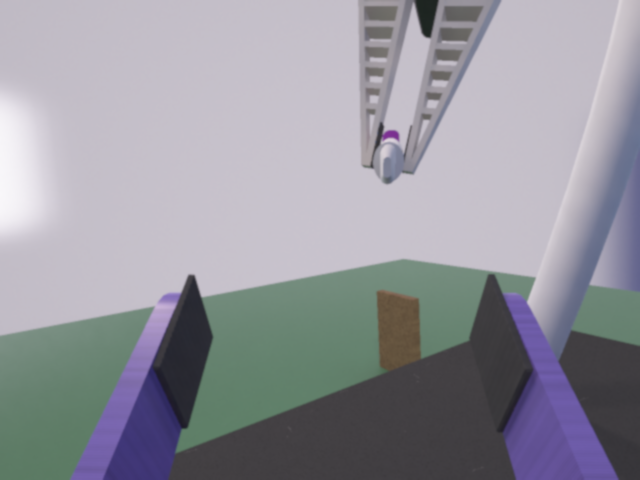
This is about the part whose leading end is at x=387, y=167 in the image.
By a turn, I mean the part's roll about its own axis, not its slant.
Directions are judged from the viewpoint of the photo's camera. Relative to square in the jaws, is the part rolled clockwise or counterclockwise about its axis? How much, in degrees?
7.1° counterclockwise
